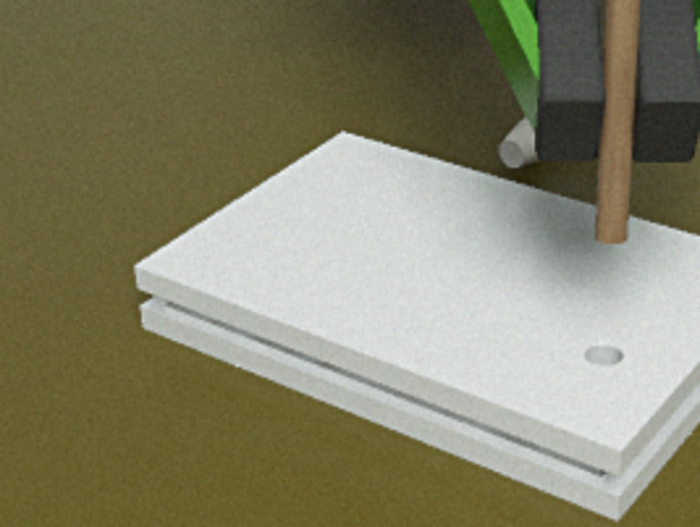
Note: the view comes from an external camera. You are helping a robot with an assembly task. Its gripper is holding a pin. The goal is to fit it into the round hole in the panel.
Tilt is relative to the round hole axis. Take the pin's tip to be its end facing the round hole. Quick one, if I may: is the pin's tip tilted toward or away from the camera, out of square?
Toward

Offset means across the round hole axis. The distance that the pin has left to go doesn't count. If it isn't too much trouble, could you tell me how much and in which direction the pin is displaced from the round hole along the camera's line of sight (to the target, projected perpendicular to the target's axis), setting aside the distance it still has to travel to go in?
2 mm toward the camera

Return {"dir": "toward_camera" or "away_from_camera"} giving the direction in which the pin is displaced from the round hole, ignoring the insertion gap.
{"dir": "toward_camera"}
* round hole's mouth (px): (604, 354)
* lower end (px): (611, 238)
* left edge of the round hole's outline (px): (584, 353)
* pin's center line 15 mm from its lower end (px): (616, 122)
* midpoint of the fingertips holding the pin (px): (619, 132)
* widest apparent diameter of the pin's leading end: 33 px
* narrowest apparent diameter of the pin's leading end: 11 px
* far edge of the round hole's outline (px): (604, 343)
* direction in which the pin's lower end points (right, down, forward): [-0.01, 0.95, 0.32]
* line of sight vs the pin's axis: 69.7°
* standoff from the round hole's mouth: 19 mm
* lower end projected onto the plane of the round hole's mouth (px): (606, 364)
